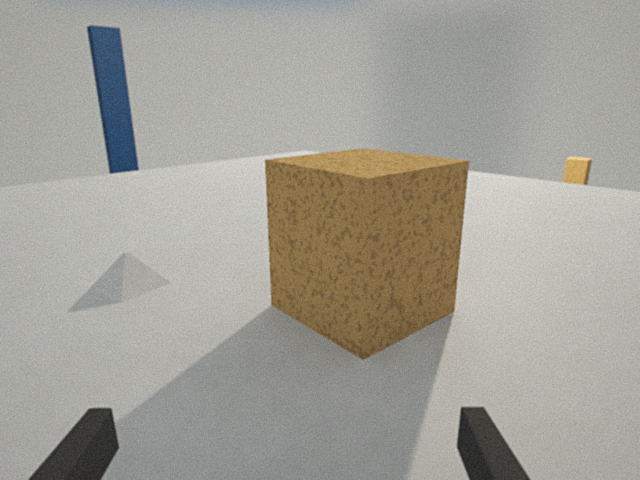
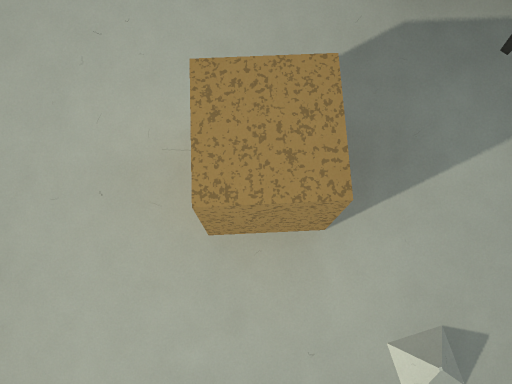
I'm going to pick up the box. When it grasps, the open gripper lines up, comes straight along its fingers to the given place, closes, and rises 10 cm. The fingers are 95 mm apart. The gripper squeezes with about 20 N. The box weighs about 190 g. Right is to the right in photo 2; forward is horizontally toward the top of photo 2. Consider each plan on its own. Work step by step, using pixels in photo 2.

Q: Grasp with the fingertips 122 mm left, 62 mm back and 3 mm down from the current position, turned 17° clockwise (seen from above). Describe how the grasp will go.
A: Open fingertips: (241, 38) and (321, 141)
Their height above the table: 46 mm
Way in: a finger hits the box at (329, 134).
Answer: A finger hits the box on the way in.

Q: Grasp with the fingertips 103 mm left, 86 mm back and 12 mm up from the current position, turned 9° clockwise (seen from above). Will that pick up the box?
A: Open fingertips: (261, 63) and (364, 163)
Their height above the table: 62 mm
Way in: clear.
The fingers overlap it by 23 mm from their tips.
They meet a corner or a slope.
That's too steep for friction to hold.
Answer: No.
